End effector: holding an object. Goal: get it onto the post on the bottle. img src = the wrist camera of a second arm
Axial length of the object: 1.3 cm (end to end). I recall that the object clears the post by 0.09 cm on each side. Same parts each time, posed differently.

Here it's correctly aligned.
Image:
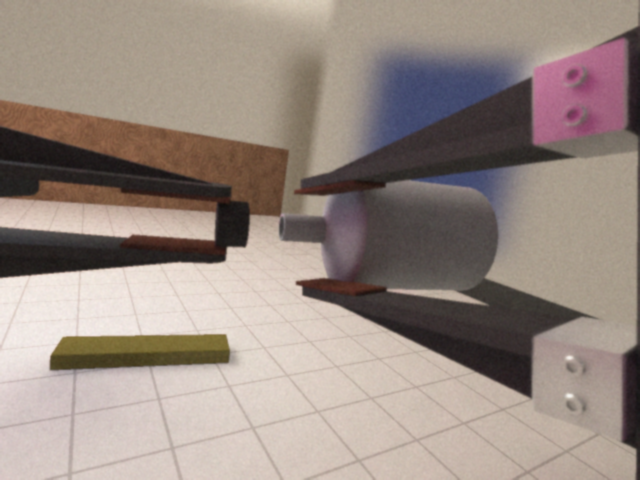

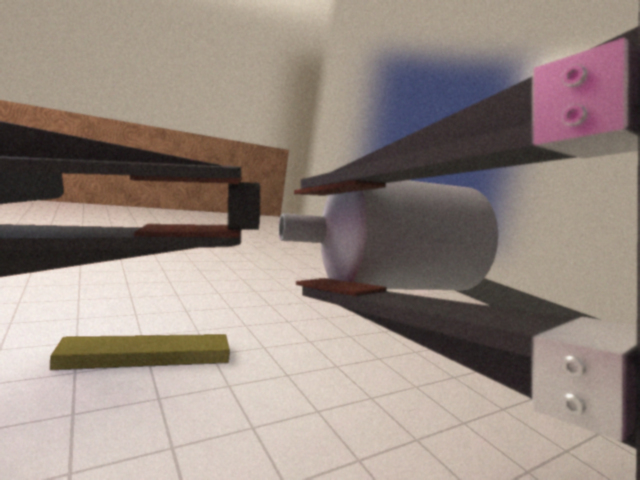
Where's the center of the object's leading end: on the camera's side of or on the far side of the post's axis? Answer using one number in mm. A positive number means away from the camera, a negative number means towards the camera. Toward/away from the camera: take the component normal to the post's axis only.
-5.8

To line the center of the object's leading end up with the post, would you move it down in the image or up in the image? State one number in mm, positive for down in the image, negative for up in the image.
8.3
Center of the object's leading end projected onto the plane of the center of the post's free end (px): (285, 208)
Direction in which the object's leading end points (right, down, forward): [0.98, 0.02, 0.22]

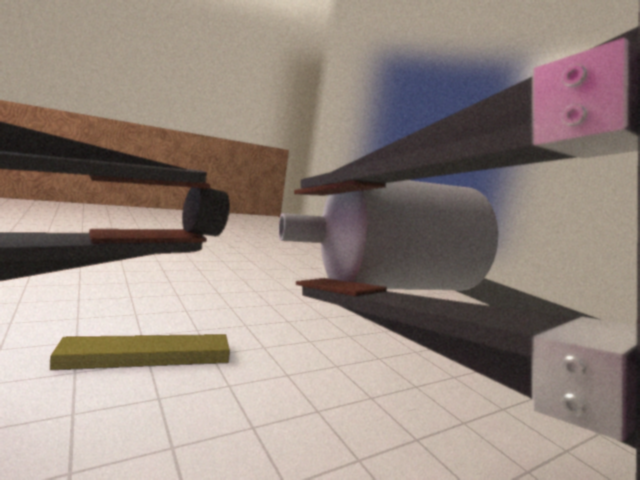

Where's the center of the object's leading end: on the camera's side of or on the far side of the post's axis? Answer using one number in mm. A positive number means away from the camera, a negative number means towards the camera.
3.0

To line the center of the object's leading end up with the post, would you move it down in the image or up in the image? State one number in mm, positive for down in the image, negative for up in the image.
3.8
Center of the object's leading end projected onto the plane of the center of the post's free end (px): (280, 218)
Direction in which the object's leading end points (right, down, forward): [0.78, 0.15, 0.61]

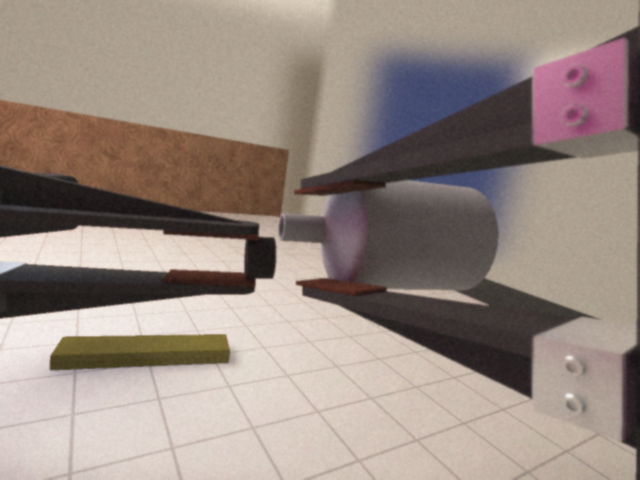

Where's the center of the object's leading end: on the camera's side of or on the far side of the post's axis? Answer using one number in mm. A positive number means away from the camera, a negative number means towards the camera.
12.2

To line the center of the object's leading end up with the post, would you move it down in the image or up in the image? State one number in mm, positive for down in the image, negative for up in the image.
-14.6
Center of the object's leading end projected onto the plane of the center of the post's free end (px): (274, 258)
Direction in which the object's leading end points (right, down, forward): [0.96, 0.04, 0.28]

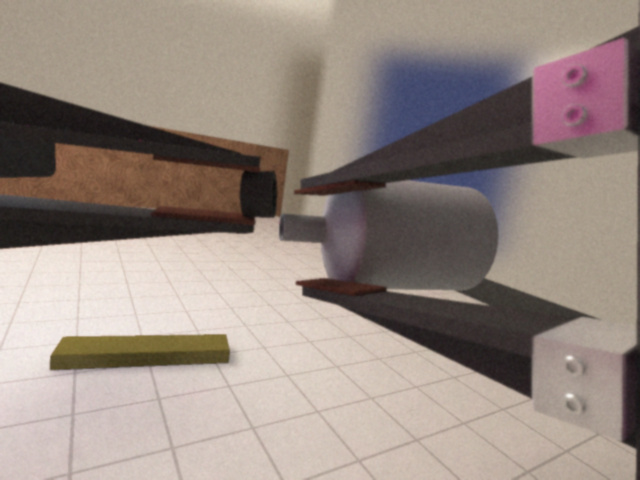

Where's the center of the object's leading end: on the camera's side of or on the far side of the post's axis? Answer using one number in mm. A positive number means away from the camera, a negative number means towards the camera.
-4.6

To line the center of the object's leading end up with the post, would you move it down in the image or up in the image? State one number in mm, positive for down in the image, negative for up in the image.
14.0
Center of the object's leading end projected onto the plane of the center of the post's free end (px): (285, 195)
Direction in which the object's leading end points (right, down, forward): [1.00, 0.03, -0.01]

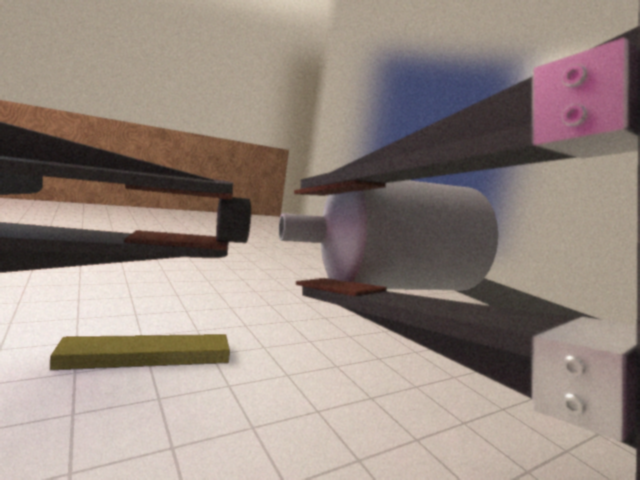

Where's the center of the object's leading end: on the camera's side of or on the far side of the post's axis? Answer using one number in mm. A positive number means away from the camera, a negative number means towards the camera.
3.8

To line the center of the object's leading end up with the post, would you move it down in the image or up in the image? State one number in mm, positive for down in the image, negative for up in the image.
1.7
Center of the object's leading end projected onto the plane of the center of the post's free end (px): (279, 223)
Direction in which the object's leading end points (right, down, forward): [0.94, 0.07, 0.33]

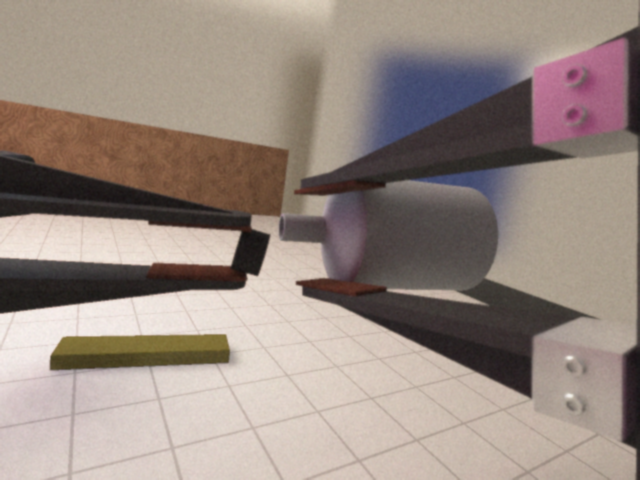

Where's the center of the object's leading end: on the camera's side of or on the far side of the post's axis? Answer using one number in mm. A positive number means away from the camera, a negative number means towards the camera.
4.5

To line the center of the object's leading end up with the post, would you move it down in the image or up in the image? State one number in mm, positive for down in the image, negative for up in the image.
-13.3
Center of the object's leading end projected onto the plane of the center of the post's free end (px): (277, 255)
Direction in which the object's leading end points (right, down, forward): [0.94, 0.29, 0.18]

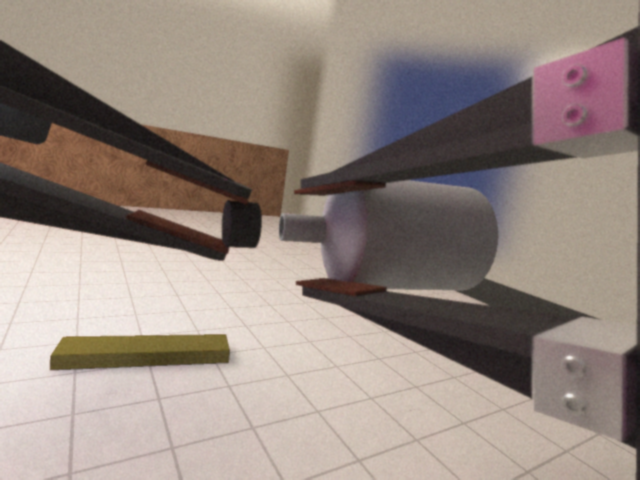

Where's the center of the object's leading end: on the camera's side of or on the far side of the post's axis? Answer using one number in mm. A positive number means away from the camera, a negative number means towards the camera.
-0.5

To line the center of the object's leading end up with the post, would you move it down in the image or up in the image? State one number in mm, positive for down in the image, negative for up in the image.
-0.1
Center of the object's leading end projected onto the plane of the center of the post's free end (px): (281, 227)
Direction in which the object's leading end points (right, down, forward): [0.90, 0.04, 0.43]
